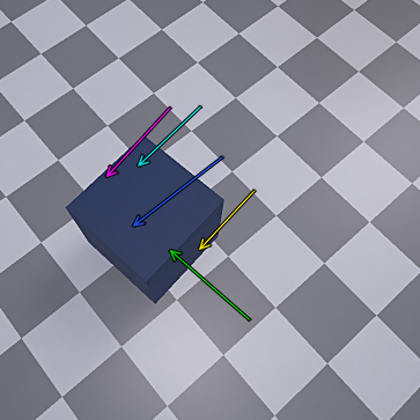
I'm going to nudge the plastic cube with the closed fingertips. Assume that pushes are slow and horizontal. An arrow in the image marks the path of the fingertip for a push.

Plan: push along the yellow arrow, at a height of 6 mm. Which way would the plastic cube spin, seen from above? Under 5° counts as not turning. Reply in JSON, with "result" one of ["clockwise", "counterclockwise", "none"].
{"result": "clockwise"}
